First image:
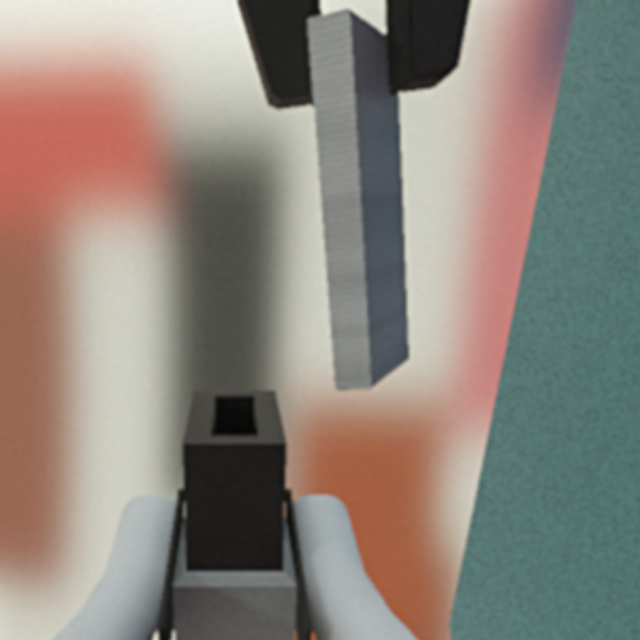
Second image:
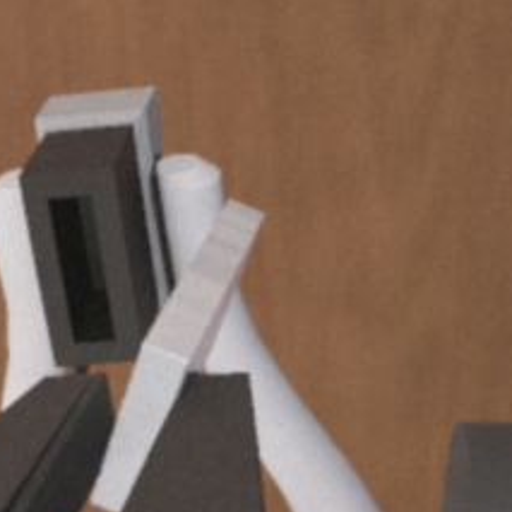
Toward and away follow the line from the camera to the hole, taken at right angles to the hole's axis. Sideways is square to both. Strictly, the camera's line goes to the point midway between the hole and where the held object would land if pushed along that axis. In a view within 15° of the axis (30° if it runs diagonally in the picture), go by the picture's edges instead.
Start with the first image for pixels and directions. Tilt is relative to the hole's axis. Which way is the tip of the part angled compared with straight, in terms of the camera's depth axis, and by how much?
Toward the camera, 2°
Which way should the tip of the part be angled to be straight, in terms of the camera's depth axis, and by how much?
Away from the camera, 2°
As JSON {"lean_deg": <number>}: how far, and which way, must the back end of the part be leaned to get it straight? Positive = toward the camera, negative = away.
{"lean_deg": 2}
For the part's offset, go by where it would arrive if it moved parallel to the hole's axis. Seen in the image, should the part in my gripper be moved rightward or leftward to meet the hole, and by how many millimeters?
Leftward, 17.3 mm
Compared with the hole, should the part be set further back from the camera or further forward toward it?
Further forward
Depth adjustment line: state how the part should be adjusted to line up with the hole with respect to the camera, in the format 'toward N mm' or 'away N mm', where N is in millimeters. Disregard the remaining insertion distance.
toward 2.1 mm
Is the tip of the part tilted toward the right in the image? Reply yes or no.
yes
